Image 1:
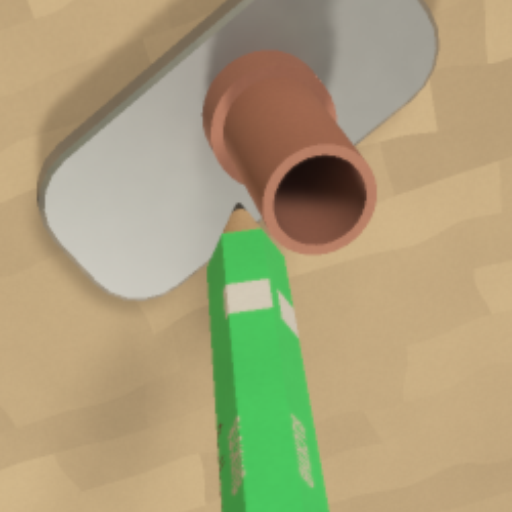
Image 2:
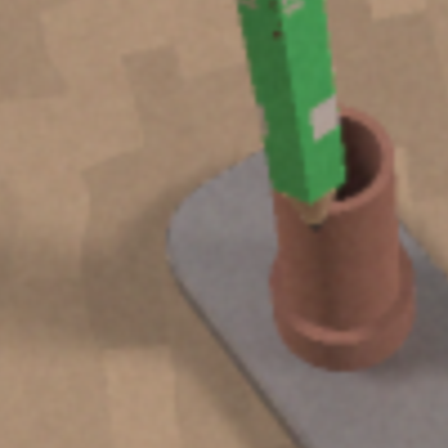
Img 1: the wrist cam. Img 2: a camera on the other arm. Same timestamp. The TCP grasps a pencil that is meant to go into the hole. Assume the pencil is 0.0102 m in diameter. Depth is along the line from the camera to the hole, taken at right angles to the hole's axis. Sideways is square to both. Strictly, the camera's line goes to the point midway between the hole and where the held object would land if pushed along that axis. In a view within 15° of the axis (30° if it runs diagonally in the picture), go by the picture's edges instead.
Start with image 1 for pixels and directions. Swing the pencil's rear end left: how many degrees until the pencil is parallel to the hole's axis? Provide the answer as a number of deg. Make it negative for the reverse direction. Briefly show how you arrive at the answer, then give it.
Leading end at (238, 206)
50 mm back along its center line: (258, 375)
If it were straight, that would be at (323, 372)
The difference has a component of 56.6 px left
At about 8.97 px/mm, that's 56.6 / 8.97 = 6.3 mm
Its rear end leans asin(6.3 / 50) = 7° that way, so its leading end points right
Final answer: -7

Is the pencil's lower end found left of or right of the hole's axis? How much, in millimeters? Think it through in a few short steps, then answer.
Leading end at (238, 206), hole at (320, 200)
Gap along the axis ≈ 2.6 mm
Pushed straight in, it lands at (235, 199)
Its miss has a component of 72.9 px left
Scale that way ≈ 7.06 px/mm
Offset = 72.9 / 7.06 = 10.3 mm
Final answer: Left, 10.3 mm

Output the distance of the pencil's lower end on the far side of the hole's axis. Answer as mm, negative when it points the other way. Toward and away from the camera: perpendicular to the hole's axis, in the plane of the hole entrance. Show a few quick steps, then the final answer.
Image 1: leading end at (238, 206), hole at (320, 200)
Image 2: leading end at (316, 228), hole at (331, 158)
Let g be the gap along the axis, d the offset away from image 1's camera, and s the offset to the right in image 1
s ≈ -10.3 mm
In image 1 it looks -5.7 mm out along the axis: 0.44 g + 0.9 d + 0.05 s = -5.7
In image 2 it looks -2.7 mm across the axis (right is positive): 0.93 d - 0.38 s = -2.7
Solving: g = 2.8 mm, d = -7.1 mm
Final answer: -7.1
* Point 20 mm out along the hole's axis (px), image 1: (355, 256)
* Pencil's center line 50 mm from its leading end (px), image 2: (288, 46)
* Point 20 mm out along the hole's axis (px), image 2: (323, 70)
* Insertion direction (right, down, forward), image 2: [0.04, 0.64, 0.77]
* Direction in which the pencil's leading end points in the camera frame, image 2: [0.04, 0.52, 0.85]
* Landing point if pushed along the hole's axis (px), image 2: (317, 239)

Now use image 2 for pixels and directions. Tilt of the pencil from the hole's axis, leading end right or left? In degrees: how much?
Right, 1°
